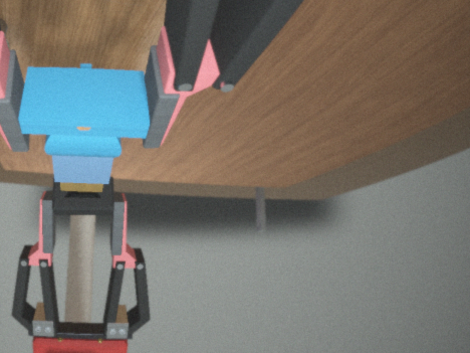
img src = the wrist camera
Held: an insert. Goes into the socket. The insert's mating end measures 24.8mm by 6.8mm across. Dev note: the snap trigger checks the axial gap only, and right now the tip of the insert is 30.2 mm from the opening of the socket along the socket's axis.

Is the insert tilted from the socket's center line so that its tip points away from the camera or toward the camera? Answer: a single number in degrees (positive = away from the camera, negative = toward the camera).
-7.8
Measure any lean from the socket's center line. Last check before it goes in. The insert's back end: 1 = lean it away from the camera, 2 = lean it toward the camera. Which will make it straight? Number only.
2
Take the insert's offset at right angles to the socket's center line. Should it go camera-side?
No.
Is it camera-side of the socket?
Yes.
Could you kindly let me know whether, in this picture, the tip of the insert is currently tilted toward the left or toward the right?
The tip is tilted toward the left.
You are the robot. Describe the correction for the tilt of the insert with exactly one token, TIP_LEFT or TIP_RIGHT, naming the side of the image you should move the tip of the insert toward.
TIP_RIGHT
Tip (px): [81, 186]
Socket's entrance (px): [82, 192]
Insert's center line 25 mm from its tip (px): [82, 166]
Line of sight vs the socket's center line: 17.6 deg
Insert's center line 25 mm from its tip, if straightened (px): [80, 171]
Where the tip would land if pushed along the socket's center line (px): [82, 200]
